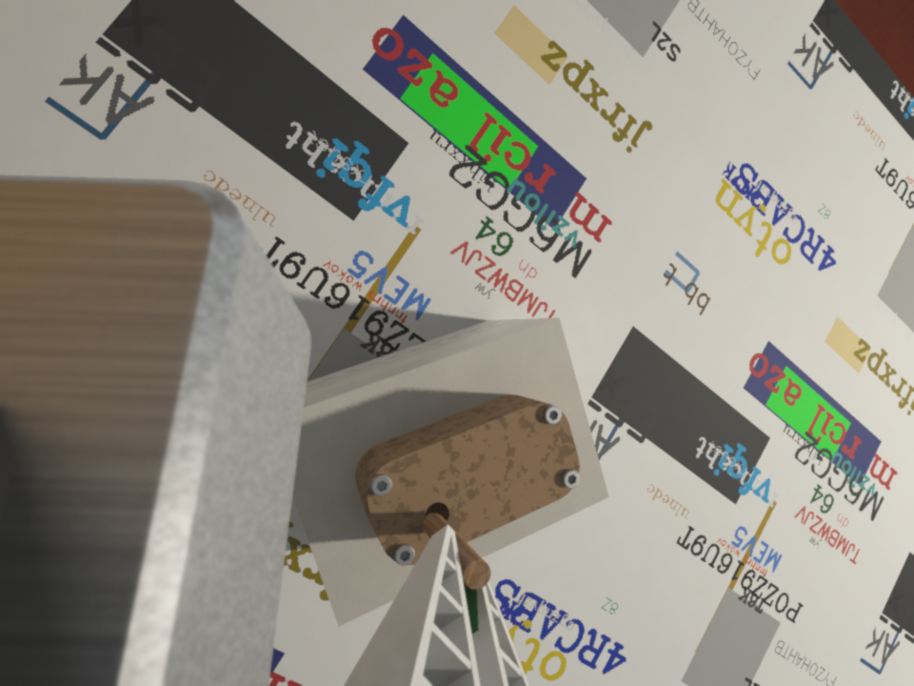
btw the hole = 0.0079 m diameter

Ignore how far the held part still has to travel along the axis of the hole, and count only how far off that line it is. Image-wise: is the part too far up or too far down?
Too far down
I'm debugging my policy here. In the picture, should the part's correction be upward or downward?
Upward
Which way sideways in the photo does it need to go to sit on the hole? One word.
right
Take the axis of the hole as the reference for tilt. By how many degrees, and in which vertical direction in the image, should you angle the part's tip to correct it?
2° up
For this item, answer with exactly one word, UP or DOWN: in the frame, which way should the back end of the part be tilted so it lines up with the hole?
DOWN
